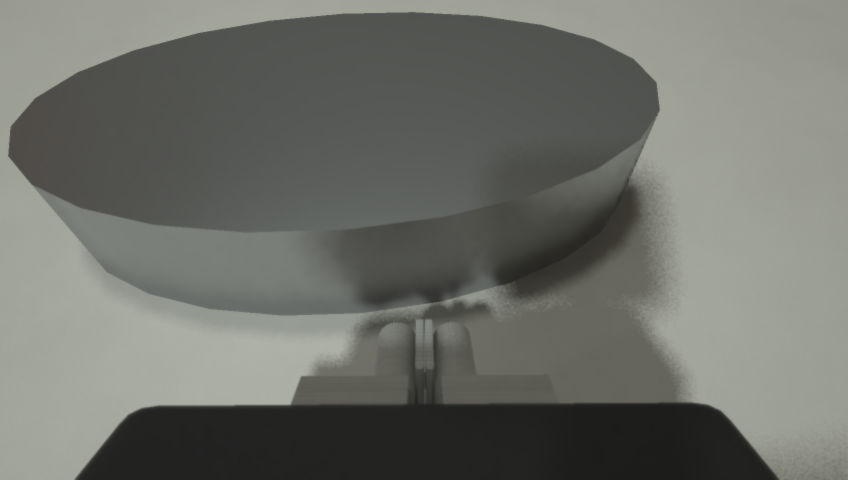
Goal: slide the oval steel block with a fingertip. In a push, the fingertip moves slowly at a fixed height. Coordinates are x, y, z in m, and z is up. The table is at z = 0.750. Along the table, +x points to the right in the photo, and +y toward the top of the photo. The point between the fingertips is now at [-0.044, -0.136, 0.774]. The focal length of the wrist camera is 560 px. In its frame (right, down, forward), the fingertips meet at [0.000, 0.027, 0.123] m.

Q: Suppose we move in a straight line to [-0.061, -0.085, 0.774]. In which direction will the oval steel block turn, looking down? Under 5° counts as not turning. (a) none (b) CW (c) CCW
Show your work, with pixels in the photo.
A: The push goes from [424, 363] to [362, 188].
In the photo, it goes mostly up.
The center of mass is at [351, 155]. Projected to the push's height, it's at [349, 144].
The push's line passes through the center of mass.
Pushing up, through the center of mass, slides it with almost no turn.
Answer: a

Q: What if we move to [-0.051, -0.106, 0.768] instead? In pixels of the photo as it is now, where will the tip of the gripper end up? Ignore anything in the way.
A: [399, 265]
